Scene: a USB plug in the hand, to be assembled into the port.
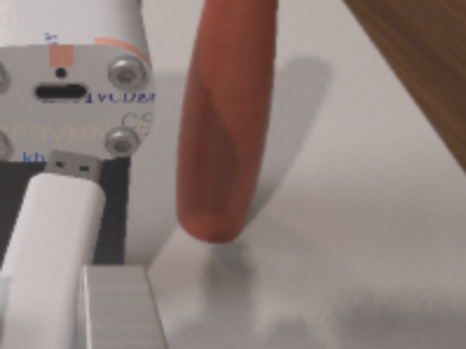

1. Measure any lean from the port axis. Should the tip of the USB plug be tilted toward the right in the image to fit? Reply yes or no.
no
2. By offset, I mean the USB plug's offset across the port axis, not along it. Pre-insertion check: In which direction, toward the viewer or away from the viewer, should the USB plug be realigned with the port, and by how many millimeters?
Away from the viewer, 2.7 mm
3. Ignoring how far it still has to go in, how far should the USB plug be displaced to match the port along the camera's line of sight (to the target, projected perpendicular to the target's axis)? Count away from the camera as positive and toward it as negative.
+2.7 mm
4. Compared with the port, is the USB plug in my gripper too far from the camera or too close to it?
It's too close to the camera.
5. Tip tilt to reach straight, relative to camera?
5° toward the camera.
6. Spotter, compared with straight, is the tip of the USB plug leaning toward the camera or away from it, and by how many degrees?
Away from the camera, 5°
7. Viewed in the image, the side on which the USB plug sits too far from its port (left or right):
Right
